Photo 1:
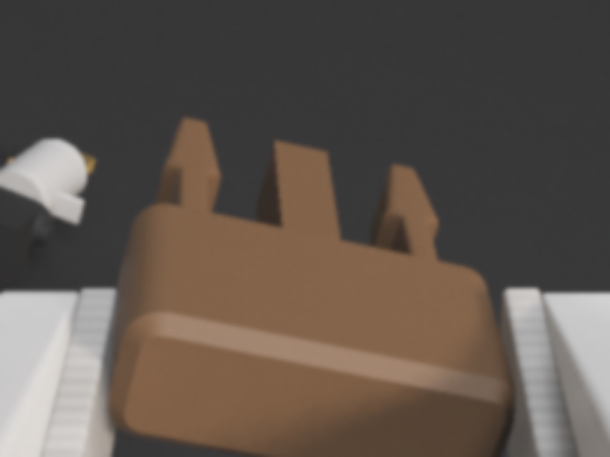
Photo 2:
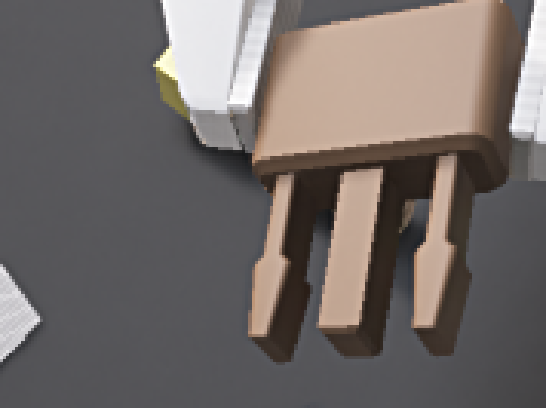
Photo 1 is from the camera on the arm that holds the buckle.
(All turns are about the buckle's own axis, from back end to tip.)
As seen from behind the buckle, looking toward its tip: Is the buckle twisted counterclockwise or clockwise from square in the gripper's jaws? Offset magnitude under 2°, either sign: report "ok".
Clockwise

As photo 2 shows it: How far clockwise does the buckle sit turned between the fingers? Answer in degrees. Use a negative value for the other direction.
-15.0

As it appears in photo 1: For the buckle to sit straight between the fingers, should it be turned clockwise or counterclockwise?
Counterclockwise

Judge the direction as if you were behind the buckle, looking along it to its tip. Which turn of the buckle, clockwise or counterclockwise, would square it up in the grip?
Counterclockwise
